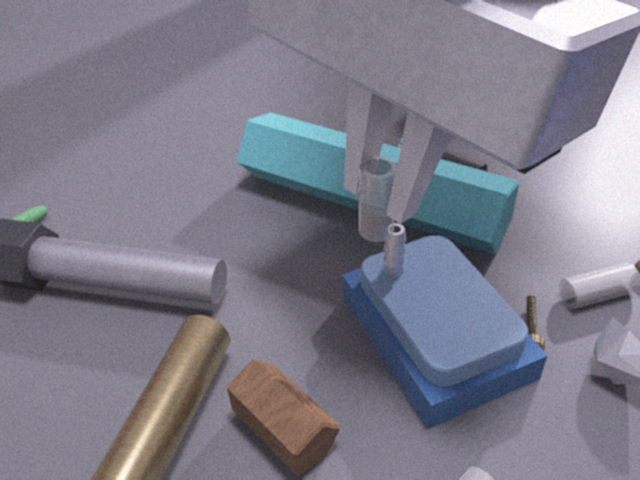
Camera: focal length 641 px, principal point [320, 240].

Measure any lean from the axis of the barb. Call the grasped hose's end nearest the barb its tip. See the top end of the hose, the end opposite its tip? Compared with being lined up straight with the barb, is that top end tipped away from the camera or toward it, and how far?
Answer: Toward the camera, 3 degrees.

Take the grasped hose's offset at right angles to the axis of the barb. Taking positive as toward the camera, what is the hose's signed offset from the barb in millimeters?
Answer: +3.8 mm

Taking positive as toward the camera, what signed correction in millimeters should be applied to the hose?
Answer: -3.8 mm

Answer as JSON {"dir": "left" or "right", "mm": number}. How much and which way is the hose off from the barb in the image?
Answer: {"dir": "left", "mm": 7.6}

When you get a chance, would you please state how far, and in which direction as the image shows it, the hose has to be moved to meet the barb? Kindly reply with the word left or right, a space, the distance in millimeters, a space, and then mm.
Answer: right 7.6 mm

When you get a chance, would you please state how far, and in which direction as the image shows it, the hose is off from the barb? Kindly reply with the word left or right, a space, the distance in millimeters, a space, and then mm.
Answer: left 7.6 mm
